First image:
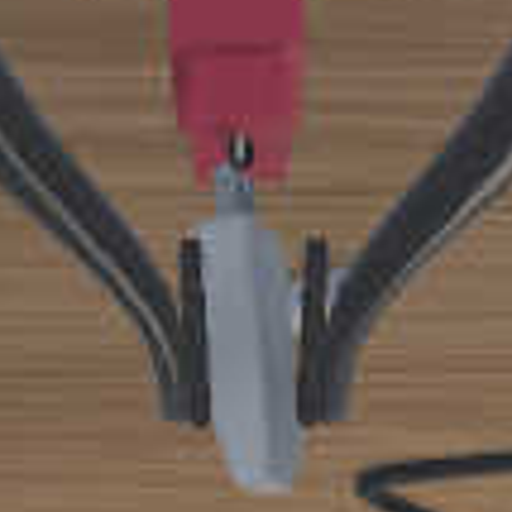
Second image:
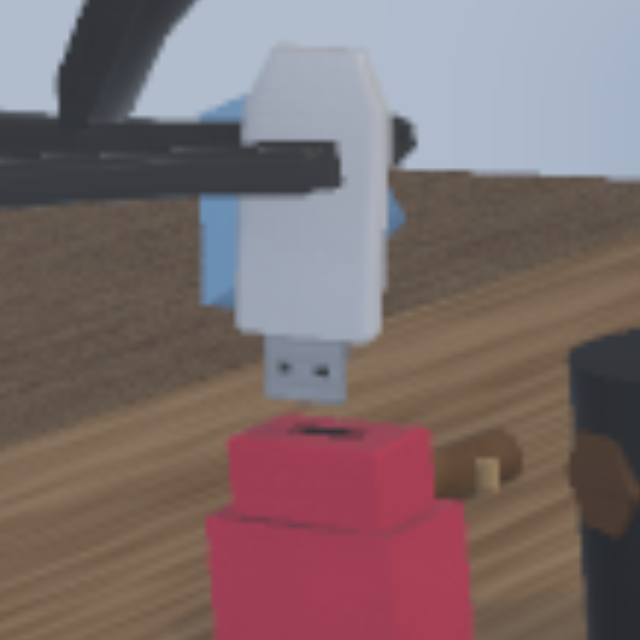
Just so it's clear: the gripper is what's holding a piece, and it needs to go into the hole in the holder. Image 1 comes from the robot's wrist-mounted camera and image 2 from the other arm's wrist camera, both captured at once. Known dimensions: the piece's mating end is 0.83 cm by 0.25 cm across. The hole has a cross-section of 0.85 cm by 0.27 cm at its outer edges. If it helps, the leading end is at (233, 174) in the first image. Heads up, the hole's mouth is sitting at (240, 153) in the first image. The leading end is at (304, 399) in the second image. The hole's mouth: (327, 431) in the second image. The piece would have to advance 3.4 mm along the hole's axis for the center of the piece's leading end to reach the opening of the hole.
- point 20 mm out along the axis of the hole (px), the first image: (246, 317)
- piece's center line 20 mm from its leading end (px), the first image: (250, 345)
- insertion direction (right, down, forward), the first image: [-0.03, -0.95, 0.32]
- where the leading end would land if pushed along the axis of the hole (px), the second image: (306, 432)
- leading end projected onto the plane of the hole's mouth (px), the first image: (232, 146)
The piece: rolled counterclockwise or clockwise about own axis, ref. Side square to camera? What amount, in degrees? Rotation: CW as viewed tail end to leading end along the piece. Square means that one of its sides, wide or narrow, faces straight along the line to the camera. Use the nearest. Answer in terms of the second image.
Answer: Hard to tell from this view: probably between 32.0° clockwise and 1.0° counterclockwise. A closer look or another angle would help.
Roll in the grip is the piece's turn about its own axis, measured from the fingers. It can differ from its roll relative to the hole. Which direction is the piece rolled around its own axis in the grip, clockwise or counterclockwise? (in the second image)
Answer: counterclockwise
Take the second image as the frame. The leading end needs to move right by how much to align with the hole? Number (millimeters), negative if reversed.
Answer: 2.0
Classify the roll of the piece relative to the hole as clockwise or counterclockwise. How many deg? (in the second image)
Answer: counterclockwise, 20.2°
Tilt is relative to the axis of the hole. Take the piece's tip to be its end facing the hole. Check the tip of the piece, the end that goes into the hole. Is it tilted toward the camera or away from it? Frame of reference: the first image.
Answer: Toward the camera
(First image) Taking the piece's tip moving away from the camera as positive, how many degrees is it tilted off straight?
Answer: -5.6°
